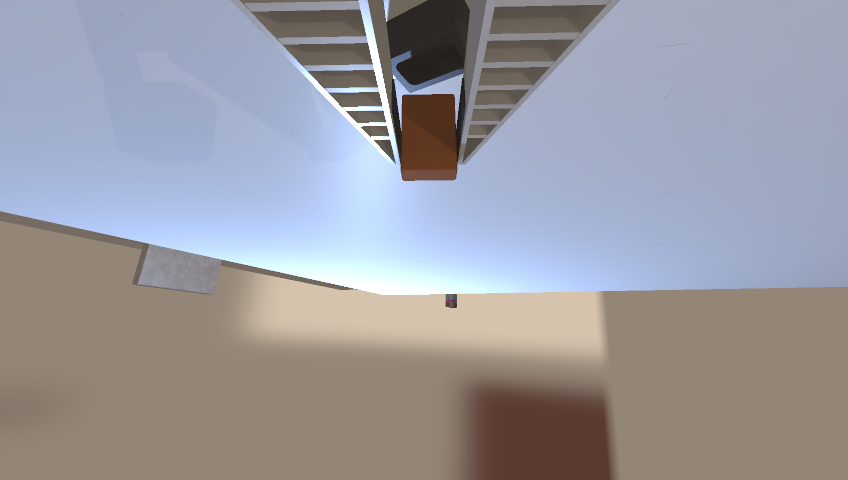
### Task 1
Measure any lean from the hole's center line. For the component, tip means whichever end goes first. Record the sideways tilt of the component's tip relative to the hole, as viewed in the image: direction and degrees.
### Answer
Left, 3.4°

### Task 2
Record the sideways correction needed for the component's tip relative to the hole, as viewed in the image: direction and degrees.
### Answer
Right, 3.4°

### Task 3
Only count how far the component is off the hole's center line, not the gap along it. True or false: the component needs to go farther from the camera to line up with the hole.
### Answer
False

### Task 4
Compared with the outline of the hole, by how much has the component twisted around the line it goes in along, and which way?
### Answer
Clockwise, 30.1°.

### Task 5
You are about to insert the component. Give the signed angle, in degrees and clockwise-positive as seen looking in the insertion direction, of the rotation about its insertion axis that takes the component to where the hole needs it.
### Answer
-30.1°
